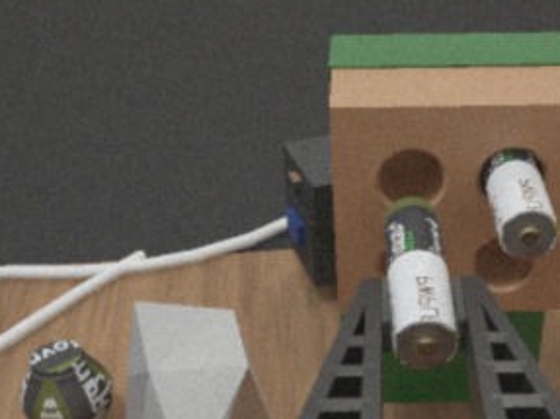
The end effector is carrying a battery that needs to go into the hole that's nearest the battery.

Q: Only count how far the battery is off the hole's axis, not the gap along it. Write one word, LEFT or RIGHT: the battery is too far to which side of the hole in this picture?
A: LEFT
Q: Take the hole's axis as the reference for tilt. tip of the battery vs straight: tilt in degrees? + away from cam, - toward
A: -3°
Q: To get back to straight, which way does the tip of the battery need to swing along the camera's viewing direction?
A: Away from the camera
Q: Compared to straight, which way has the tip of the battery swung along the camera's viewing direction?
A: Toward the camera
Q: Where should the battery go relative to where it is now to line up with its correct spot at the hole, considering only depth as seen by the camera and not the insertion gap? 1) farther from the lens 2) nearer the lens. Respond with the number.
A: 2
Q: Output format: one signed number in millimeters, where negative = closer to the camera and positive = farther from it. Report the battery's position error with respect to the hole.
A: 6
